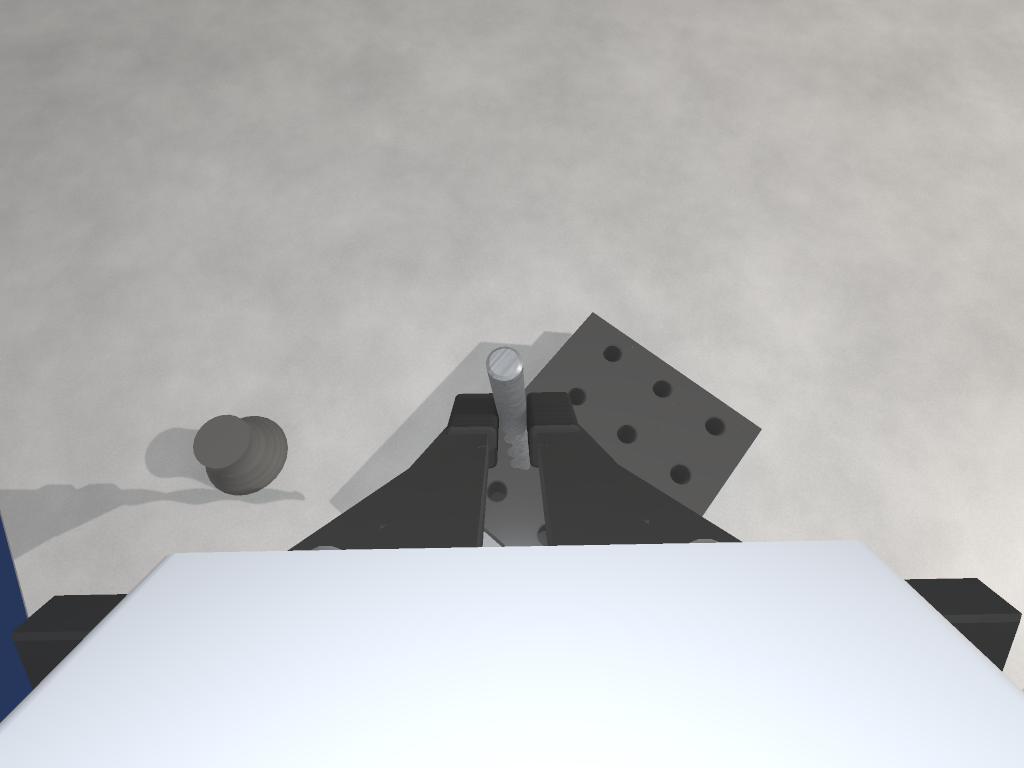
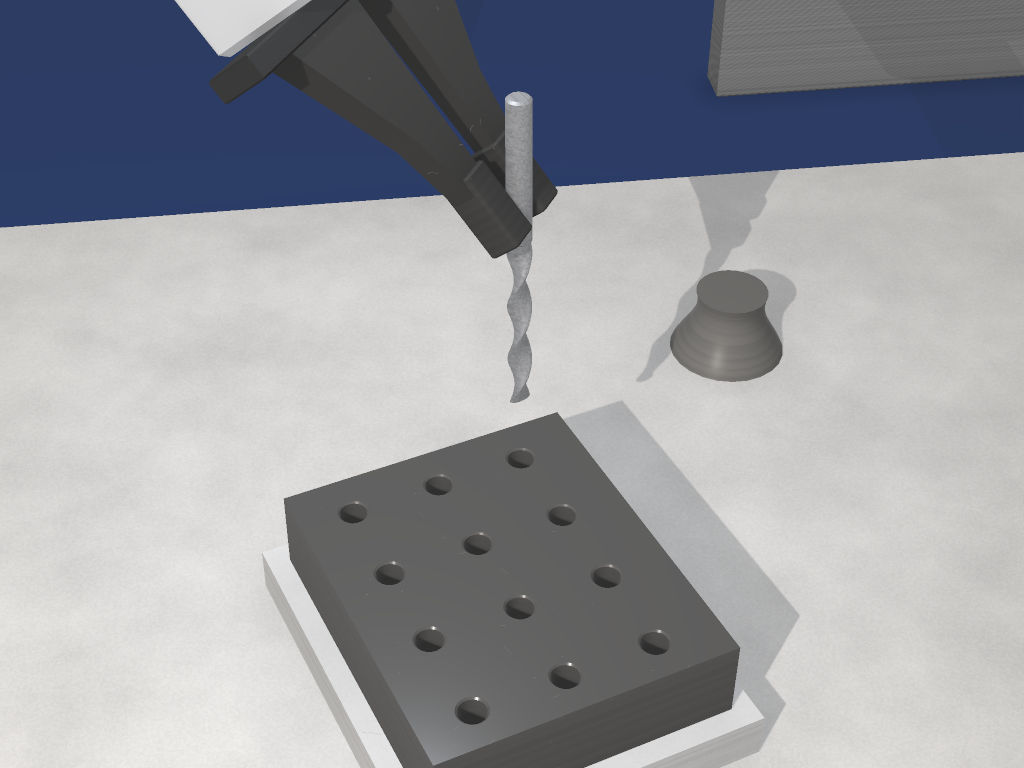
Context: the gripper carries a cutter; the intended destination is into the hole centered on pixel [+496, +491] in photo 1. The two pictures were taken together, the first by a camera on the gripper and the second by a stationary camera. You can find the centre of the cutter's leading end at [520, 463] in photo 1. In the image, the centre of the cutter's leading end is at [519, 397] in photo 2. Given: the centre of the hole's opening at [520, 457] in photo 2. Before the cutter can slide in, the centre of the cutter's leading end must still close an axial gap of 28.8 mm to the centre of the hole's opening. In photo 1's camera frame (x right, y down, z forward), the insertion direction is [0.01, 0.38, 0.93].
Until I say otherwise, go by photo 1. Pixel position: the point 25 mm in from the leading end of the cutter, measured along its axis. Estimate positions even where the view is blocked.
[517, 445]
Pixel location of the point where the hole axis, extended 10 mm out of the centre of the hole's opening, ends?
[495, 485]
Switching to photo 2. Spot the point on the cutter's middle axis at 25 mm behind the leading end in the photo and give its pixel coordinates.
[519, 315]
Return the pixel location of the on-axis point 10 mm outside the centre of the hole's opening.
[521, 429]
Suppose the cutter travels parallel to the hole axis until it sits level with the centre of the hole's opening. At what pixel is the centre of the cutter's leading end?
[518, 481]
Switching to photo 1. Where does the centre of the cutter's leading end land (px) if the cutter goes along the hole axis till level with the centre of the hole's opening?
[519, 482]
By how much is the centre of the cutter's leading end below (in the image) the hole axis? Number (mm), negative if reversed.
-3.1
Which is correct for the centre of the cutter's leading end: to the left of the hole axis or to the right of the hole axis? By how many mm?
Right, 8.6 mm
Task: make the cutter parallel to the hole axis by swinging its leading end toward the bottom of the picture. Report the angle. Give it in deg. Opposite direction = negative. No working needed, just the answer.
2.0
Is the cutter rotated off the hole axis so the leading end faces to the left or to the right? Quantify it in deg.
Right, 2.3°
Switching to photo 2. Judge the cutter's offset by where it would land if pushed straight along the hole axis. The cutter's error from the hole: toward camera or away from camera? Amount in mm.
Toward camera, 9.1 mm.
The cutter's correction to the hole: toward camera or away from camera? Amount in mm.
Away from camera, 9.1 mm.
